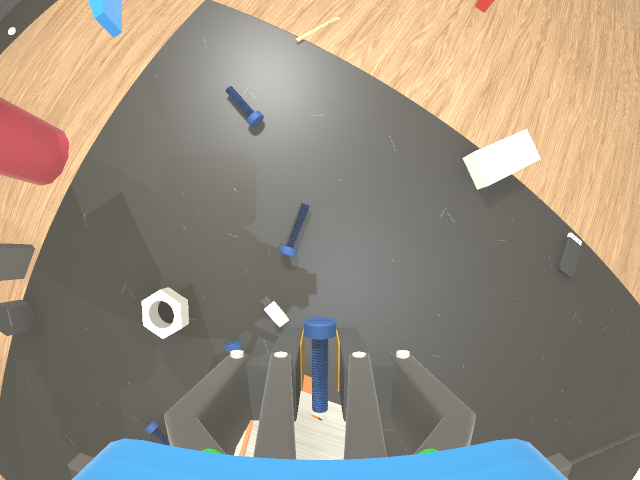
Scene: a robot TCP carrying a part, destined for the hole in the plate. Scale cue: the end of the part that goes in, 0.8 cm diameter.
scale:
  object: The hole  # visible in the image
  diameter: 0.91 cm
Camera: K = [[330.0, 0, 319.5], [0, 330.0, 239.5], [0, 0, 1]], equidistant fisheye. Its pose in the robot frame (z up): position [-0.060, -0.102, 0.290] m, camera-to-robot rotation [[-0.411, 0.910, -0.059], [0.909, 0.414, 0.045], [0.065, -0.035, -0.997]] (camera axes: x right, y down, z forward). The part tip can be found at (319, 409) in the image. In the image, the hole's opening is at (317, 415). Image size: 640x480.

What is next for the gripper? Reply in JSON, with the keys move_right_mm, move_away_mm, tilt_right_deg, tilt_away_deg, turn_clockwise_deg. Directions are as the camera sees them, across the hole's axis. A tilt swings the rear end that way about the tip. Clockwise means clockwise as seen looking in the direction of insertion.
{"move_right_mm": 0.4, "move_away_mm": 0.1, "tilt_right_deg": 23, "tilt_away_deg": 9, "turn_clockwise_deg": 0}
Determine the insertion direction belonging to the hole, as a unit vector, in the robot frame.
[1.00, 0.00, 0.00]
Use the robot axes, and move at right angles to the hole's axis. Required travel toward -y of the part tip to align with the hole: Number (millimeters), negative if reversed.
-0.5
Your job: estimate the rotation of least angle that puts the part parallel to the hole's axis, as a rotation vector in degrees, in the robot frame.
[0, -2, -24]
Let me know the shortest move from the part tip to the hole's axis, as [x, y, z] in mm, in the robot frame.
[0.0, 0.5, 0.0]
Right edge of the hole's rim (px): (326, 419)
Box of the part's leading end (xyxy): [312, 406, 327, 413]
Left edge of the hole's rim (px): (309, 411)
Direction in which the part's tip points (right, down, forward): [0.00, 1.00, 0.00]
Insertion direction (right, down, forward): [-0.41, 0.91, -0.06]
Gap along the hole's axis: 3.6 mm
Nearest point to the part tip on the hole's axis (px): (320, 409)
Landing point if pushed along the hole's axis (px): (317, 415)
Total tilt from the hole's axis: 25°
